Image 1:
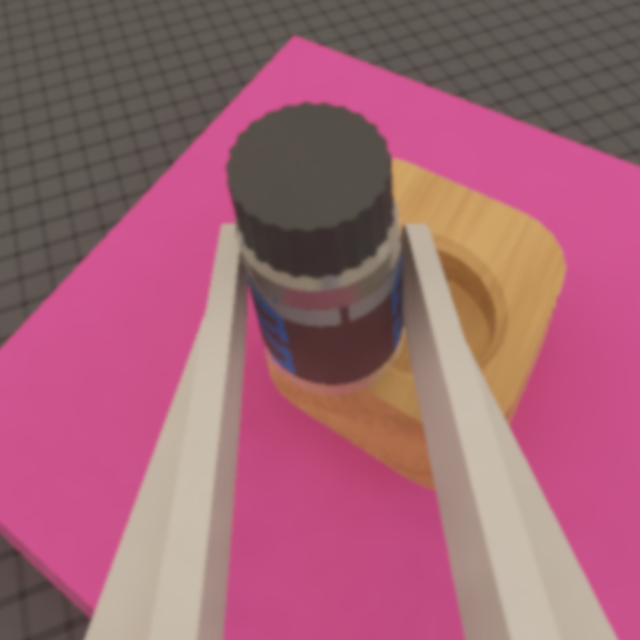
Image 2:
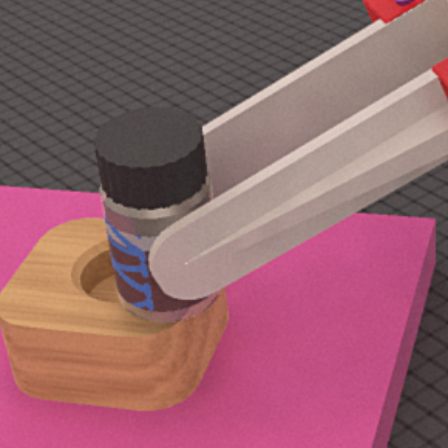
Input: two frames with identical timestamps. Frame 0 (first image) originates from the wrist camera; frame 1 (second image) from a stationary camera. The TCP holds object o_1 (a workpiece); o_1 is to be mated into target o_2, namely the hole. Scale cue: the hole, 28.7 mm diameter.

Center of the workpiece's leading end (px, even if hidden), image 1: [332, 329]
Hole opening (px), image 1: [421, 300]
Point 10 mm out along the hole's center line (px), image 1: [425, 271]
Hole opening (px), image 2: [131, 266]
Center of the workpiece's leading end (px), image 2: [171, 292]
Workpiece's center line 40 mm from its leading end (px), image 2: [153, 166]
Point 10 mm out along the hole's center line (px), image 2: [126, 235]
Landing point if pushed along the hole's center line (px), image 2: [171, 296]
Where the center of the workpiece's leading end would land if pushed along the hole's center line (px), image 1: [332, 332]

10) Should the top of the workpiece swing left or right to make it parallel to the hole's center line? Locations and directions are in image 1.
Right

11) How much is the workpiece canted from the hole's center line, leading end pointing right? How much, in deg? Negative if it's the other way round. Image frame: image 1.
+5

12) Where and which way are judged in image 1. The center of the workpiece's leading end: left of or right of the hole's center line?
Left

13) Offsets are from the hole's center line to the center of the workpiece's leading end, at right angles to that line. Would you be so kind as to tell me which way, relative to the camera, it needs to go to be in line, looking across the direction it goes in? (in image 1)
Away from the camera

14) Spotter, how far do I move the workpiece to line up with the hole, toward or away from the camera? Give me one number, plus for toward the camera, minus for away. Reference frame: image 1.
-10 mm

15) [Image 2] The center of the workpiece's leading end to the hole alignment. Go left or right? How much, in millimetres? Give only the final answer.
Left, 9 mm

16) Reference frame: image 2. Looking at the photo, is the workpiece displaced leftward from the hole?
No

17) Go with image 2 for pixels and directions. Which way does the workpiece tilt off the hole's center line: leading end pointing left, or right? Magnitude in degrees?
Left, 1°

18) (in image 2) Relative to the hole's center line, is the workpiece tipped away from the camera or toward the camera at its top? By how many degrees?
Toward, 5°

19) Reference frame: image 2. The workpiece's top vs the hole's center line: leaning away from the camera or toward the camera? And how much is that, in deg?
Toward, 5°
